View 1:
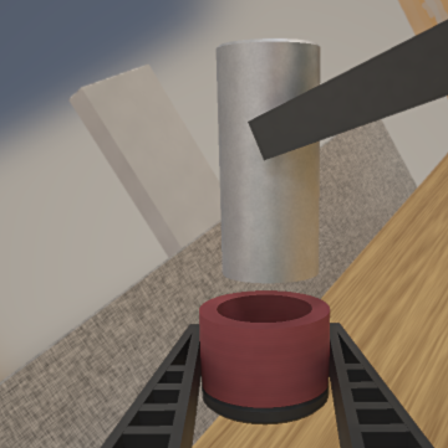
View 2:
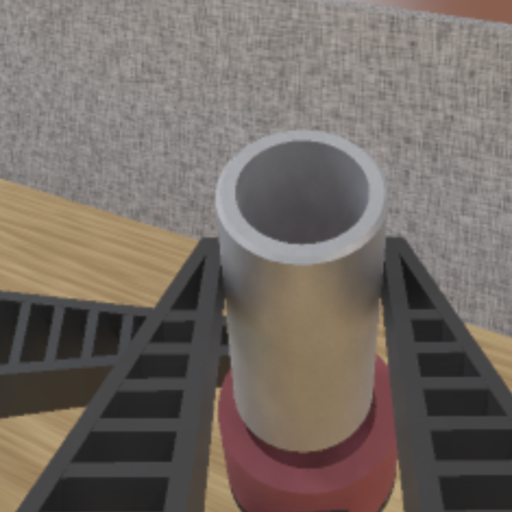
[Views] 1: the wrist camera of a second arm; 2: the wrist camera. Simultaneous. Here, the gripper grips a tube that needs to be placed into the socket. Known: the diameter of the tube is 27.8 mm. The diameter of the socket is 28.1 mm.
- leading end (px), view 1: x=270, y=272
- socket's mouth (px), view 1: x=264, y=307
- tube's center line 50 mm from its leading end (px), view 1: x=268, y=92
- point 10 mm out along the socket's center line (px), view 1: x=264, y=274
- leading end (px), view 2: x=303, y=387
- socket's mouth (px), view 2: x=309, y=405
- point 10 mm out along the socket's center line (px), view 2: x=308, y=381
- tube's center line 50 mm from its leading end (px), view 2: x=302, y=236
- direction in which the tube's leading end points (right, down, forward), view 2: [0.00, 0.67, 0.74]
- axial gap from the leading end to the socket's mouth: 11.0 mm
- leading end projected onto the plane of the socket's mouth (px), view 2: x=304, y=414
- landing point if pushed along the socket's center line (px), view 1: x=271, y=308
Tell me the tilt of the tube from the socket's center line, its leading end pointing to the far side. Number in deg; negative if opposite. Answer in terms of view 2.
0
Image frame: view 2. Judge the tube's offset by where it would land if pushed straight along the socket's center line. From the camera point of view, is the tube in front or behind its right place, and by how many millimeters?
In front, 1.9 mm
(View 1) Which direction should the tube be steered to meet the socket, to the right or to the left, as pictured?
It should be steered to the left.
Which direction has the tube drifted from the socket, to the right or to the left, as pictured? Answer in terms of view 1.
It has drifted to the right.
